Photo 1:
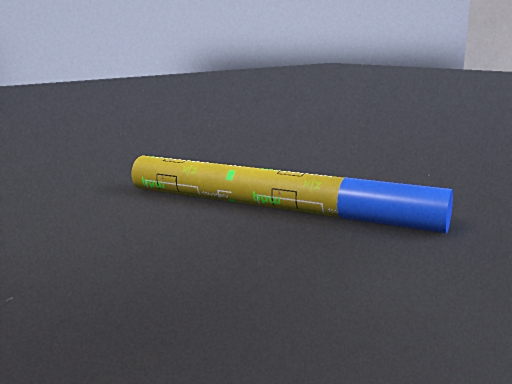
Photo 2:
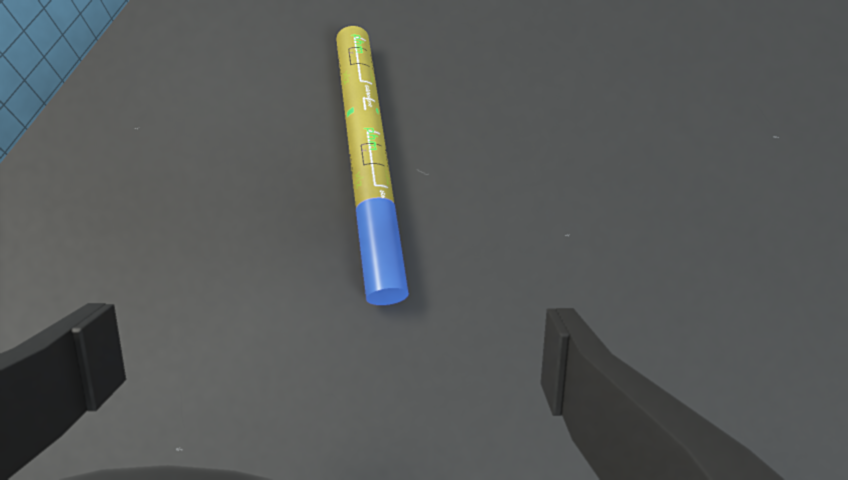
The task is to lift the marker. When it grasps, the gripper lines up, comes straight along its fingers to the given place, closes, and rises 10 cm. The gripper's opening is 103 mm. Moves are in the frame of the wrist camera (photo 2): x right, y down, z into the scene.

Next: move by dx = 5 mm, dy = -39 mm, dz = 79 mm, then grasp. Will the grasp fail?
Yes

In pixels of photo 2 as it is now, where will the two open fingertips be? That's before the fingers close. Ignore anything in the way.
[246, 203] and [513, 206]

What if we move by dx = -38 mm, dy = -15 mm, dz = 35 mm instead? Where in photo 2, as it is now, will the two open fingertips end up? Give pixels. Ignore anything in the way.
[61, 271] and [396, 274]

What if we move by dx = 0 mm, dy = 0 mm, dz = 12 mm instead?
[145, 334] and [533, 337]

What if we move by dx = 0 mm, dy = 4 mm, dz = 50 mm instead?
[202, 326] and [511, 329]
